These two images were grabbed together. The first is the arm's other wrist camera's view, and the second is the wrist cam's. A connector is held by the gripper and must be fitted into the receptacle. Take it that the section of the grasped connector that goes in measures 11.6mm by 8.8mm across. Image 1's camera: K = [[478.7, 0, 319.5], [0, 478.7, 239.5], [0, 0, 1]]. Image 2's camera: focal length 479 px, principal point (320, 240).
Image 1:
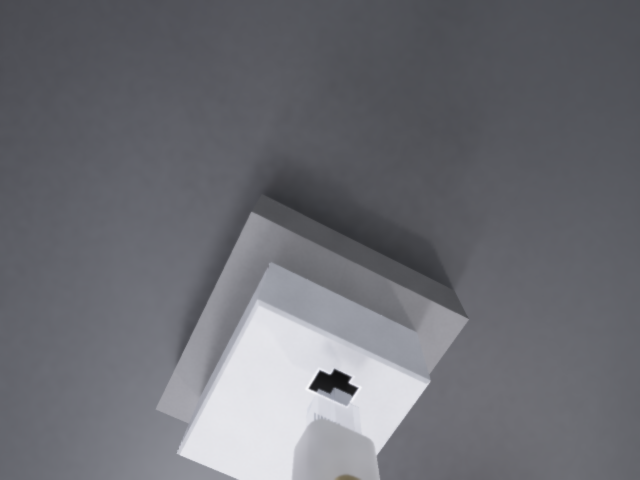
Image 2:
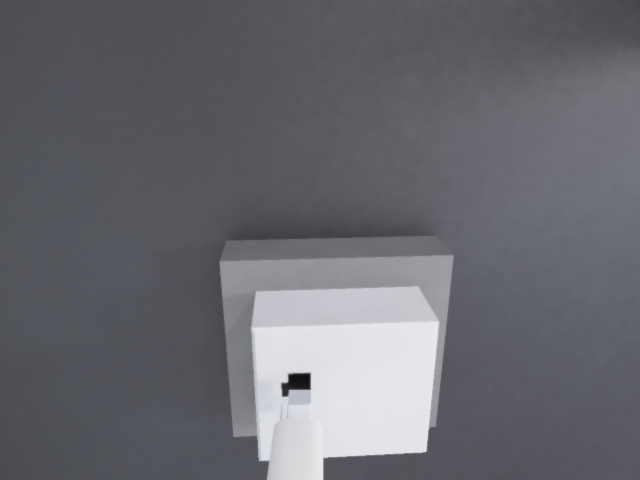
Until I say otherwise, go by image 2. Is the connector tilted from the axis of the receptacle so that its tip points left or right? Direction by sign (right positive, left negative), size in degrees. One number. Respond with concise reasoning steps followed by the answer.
Tip at (300, 405)
20 mm back along its center line: (297, 455)
If it were straight, that would be at (302, 455)
The difference has a component of 5.1 px left
At about 3.77 px/mm, that's 5.1 / 3.77 = 1.4 mm
Its tail end leans asin(1.4 / 20) = 4° that way, so its tip points right
Answer: 4
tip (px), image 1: (332, 407)
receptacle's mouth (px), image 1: (333, 388)
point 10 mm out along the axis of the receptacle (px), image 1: (332, 413)
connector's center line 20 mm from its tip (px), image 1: (334, 464)
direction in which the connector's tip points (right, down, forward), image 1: [0.01, -0.29, 0.96]
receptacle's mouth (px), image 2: (299, 389)
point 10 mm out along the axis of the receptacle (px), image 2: (300, 410)
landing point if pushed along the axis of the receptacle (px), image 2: (299, 389)
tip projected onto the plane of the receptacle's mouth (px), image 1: (333, 388)

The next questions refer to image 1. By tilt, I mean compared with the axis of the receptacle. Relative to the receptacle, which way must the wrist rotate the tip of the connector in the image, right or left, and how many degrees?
Right, 2 degrees

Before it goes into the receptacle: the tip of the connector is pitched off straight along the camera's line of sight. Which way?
Away from the lens
